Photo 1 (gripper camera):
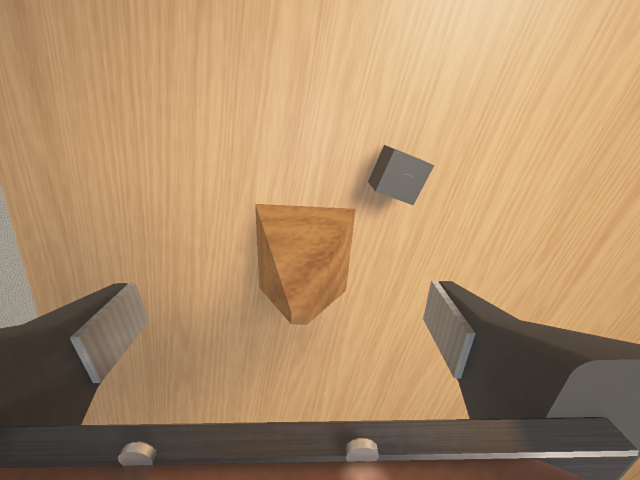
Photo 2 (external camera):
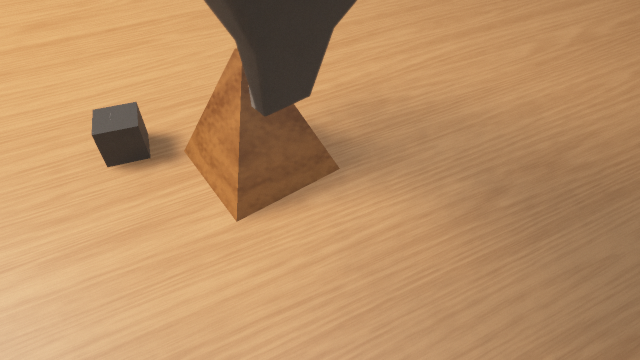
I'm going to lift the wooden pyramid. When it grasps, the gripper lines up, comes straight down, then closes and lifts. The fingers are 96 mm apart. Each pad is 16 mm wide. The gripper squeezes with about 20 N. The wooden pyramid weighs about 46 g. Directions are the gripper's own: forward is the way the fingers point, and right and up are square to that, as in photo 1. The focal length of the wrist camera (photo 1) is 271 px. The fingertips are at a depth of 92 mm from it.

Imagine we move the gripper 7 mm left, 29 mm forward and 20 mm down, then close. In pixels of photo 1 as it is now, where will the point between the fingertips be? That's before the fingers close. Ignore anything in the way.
(279, 297)

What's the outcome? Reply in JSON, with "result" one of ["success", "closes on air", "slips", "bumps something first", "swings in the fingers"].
{"result": "success"}

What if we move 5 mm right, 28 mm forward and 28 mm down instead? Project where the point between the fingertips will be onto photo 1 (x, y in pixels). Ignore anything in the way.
(305, 311)

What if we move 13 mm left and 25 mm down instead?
(254, 354)

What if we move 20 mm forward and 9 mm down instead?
(291, 288)

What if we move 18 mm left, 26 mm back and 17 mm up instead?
(193, 311)

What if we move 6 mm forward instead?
(287, 291)

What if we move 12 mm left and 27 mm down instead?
(258, 357)
